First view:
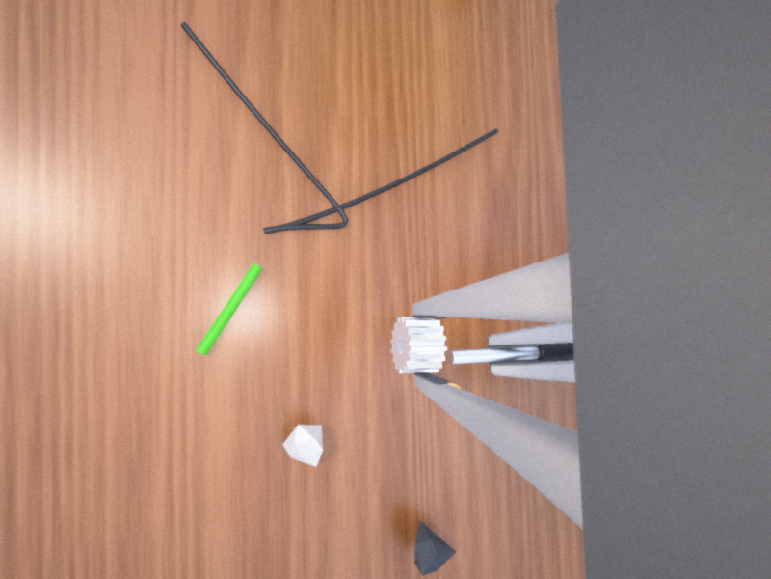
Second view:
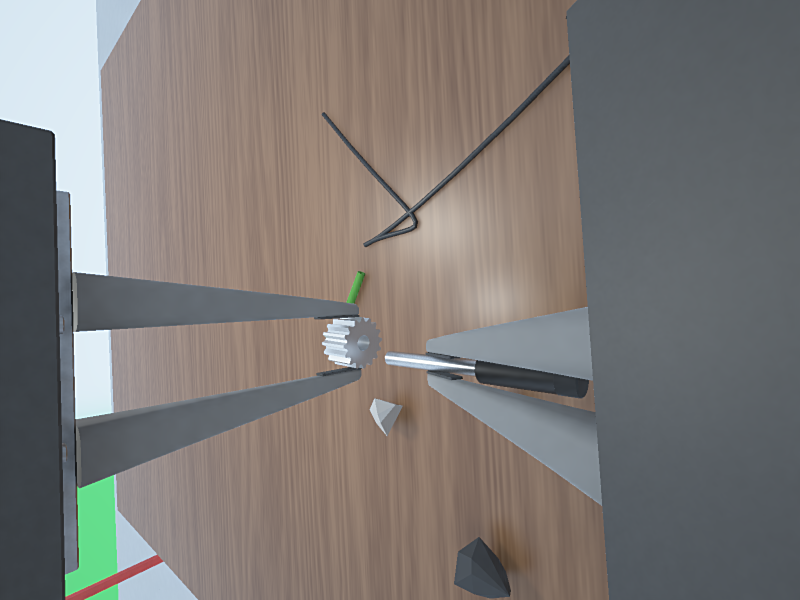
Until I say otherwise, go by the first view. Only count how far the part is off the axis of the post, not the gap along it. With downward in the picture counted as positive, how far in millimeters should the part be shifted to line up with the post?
+6.6 mm
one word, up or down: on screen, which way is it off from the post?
up
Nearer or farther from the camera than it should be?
nearer
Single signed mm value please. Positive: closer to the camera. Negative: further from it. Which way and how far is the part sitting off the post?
7.5
